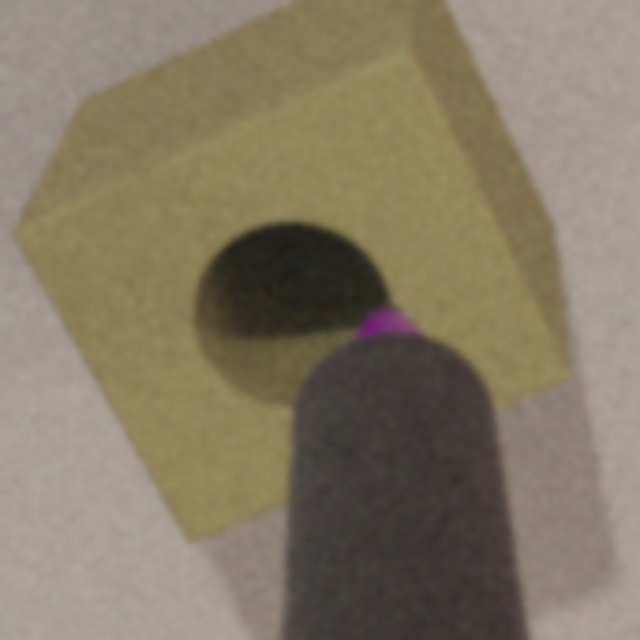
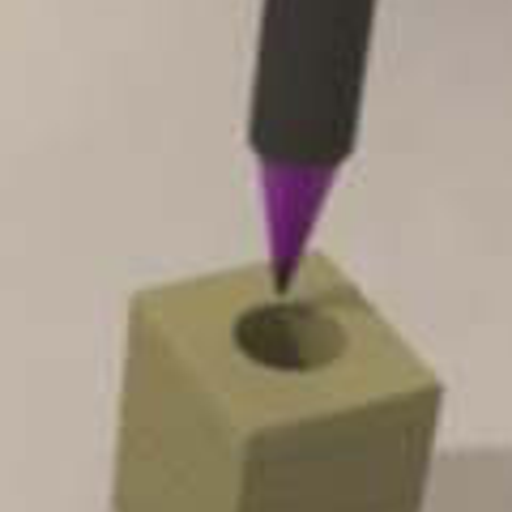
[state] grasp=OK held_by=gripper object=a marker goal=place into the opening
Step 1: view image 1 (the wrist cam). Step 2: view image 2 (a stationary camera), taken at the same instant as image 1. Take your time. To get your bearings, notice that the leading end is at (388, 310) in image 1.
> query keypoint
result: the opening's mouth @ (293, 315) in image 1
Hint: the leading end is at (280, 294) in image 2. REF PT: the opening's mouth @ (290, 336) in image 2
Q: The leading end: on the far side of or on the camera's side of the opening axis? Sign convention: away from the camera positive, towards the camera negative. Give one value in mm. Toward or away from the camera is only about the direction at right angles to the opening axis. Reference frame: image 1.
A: -2

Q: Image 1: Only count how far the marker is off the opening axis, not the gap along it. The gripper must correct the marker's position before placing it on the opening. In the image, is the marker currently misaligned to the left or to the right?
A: To the right

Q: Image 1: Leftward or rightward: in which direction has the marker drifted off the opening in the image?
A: Rightward

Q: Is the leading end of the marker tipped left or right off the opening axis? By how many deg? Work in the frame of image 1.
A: 3° left

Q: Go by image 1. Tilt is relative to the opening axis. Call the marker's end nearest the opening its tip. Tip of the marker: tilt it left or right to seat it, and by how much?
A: Right by 3°

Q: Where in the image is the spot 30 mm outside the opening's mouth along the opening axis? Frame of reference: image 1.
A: (263, 475)

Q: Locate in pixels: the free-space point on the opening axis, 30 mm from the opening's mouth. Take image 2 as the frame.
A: (318, 138)

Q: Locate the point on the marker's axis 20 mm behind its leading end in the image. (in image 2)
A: (298, 160)

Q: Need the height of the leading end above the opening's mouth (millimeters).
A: 2

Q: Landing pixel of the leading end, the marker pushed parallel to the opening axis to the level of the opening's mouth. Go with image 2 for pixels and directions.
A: (279, 303)

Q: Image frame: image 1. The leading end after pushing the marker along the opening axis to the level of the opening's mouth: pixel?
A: (388, 303)
